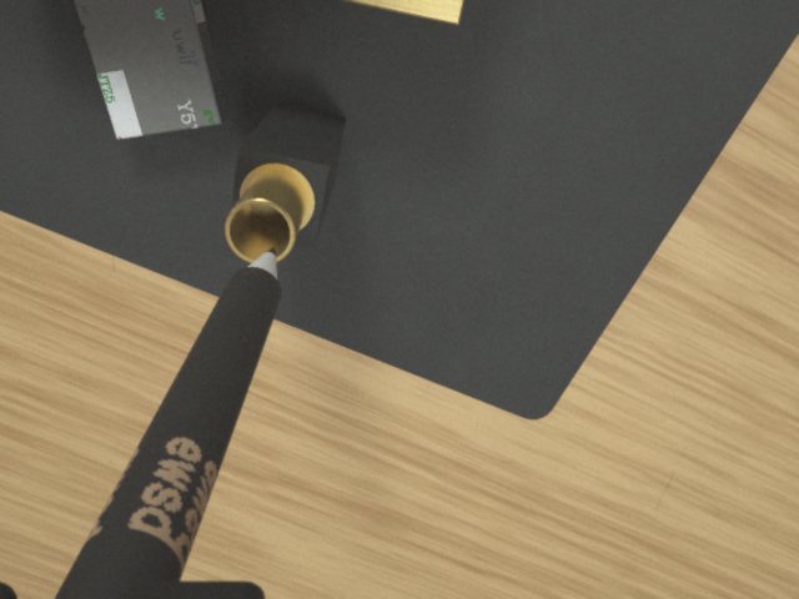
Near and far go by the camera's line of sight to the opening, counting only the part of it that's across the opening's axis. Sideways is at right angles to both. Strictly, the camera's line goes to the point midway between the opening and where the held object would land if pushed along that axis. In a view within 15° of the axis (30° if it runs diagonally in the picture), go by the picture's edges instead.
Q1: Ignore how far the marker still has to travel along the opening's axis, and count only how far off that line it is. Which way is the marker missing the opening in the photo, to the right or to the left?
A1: It's missing it to the right.
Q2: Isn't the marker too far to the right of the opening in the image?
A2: Yes
